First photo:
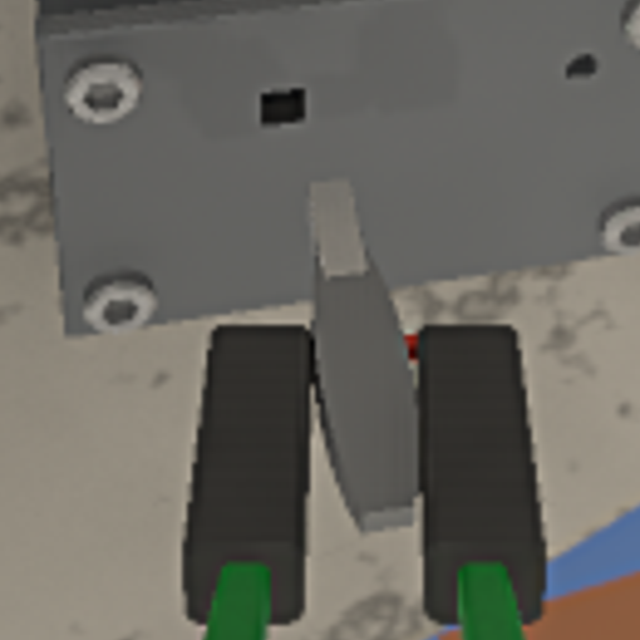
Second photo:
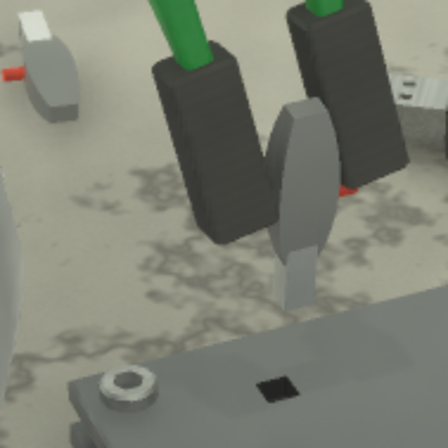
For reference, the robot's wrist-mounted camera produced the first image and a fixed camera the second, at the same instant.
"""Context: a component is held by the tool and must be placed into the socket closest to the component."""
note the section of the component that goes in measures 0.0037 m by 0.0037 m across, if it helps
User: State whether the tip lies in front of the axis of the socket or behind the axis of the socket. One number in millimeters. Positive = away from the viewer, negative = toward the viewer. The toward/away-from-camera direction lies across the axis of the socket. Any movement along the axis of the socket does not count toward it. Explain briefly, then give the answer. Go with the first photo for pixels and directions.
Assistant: The first photo: tip at (327, 193), socket at (282, 107)
The second photo: tip at (293, 298), socket at (277, 389)
Let g be the gap along the axis, d the offset away from the first photo's camera, and s the offset to the right in the first photo
s ≈ 2.3 mm
In the first photo it looks 7.8 mm out along the axis: 0.7 g + 0.71 d - 0.01 s = 7.8
In the second photo it looks 10.3 mm out along the axis: 0.79 g - 0.51 d + 0.33 s = 10.3
Solving: g = 11.7 mm, d = -0.5 mm
Final answer: -0.5
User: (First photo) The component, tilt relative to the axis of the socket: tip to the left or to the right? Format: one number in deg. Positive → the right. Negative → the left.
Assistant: 2
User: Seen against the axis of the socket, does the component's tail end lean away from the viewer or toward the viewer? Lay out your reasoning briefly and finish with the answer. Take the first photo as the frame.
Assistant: If it were straight, the component would be seen about 48° from end-on
It's seen about 54° from end-on
Its tail end leans 54 - 48 = 6° away from the viewer, so its tip points toward the viewer
Final answer: away
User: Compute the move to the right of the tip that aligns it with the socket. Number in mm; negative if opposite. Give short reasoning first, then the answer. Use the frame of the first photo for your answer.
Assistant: Tip at (327, 193), socket at (282, 107)
Gap along the axis ≈ 11.7 mm
Pushed straight in, it lands at (306, 97)
Its miss has a component of 25.0 px to the right
Scale that way ≈ 10.82 px/mm
Offset = 25.0 / 10.82 = 2.3 mm
Final answer: -2.3
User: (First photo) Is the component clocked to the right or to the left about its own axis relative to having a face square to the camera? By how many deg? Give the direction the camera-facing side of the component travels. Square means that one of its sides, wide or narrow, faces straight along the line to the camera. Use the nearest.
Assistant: Unclear from this view: somewhere between 26 degrees left and 13 degrees right. A closer look or another angle would help.
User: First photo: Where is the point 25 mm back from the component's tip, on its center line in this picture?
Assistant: (381, 483)
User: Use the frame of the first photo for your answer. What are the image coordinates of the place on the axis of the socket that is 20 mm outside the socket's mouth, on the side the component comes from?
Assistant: (318, 282)
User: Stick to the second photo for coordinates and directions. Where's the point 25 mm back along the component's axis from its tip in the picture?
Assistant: (304, 127)
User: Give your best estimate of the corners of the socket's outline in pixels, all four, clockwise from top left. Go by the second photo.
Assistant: (254, 383), (286, 375), (301, 395), (268, 403)
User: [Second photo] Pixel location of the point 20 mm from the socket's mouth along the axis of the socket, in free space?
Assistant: (279, 246)
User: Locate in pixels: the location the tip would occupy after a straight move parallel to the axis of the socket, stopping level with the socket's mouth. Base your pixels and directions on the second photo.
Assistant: (291, 380)
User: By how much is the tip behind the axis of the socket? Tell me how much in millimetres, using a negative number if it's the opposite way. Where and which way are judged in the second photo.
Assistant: 1.7
